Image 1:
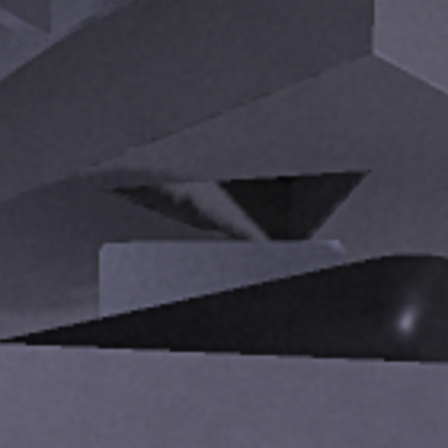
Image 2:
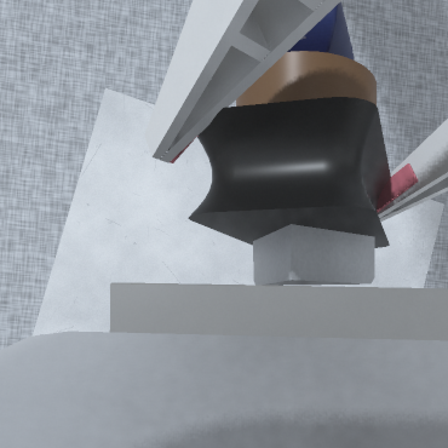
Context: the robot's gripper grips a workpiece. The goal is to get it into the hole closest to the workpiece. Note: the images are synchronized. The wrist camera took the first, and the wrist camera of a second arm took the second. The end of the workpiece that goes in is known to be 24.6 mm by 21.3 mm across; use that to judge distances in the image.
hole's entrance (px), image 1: (251,210)
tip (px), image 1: (219,267)
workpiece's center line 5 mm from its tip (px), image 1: (220,312)
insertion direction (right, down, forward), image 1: [0.04, -0.96, 0.27]
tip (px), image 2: (306,283)
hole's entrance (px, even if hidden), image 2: (308,309)
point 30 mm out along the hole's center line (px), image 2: (310,144)
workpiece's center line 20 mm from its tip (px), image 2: (306,175)
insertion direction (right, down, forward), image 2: [-0.01, 1.00, 0.00]
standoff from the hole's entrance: 5.2 mm
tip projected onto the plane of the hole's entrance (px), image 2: (305,311)
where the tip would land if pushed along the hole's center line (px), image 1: (221,220)

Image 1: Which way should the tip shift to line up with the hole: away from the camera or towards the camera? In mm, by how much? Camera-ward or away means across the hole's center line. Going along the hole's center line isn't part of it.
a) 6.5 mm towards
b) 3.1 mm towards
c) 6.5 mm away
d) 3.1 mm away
b

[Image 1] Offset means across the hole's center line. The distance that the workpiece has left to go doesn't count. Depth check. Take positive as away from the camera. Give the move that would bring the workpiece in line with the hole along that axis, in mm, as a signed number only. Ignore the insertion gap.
-3.1

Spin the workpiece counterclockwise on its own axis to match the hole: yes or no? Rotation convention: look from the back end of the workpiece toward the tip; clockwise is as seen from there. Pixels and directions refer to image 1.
yes

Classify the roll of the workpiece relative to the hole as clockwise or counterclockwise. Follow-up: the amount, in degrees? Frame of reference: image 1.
18 degrees clockwise

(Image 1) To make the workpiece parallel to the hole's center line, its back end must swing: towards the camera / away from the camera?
away

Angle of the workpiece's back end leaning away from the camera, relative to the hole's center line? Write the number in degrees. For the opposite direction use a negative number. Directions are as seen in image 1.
-3

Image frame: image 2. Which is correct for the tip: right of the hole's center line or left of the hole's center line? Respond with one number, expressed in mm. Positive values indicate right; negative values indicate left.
-0.6

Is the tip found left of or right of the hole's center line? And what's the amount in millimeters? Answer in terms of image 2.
0.6 mm left

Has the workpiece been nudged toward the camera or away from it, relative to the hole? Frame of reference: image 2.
Away from it

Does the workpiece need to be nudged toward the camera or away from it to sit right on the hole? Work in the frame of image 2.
Toward it
